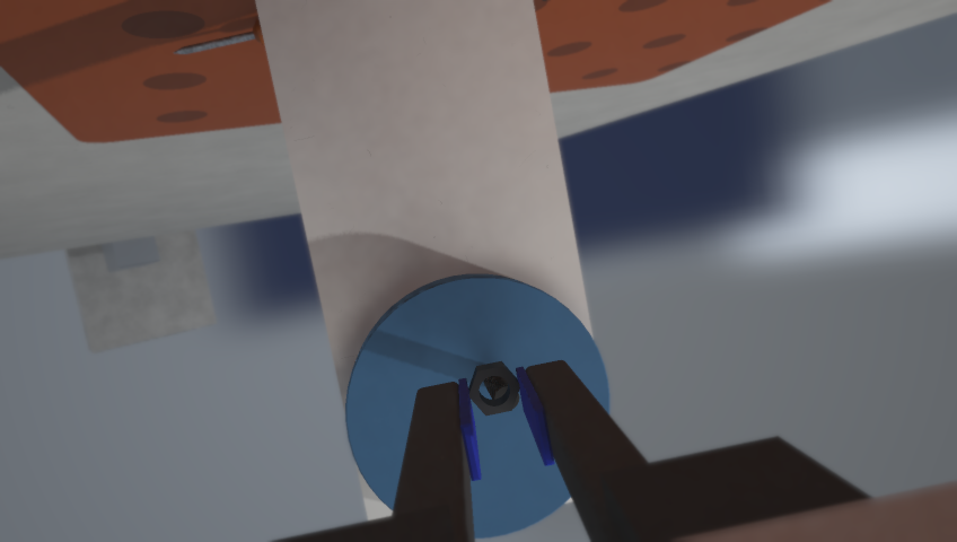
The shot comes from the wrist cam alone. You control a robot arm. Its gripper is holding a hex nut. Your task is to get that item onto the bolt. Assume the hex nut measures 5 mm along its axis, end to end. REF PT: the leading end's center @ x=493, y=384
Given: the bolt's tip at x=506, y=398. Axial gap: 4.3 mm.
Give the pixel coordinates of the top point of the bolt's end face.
x=507, y=385

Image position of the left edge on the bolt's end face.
x=494, y=398

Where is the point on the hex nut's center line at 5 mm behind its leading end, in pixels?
x=494, y=390

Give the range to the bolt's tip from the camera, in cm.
14.2 cm

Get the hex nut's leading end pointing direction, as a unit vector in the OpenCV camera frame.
[-0.05, -0.08, 1.00]

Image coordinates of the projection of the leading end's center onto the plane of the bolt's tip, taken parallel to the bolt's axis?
x=490, y=380

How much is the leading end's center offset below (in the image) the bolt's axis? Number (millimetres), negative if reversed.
-4.3

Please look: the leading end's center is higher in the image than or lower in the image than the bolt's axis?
Higher

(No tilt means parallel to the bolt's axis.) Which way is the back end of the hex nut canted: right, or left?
It's canted left.

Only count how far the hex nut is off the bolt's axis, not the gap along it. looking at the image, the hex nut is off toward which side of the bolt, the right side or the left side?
the left side

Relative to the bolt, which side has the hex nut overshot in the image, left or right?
Left

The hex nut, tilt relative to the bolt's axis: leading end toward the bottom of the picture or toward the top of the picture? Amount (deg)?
1° up
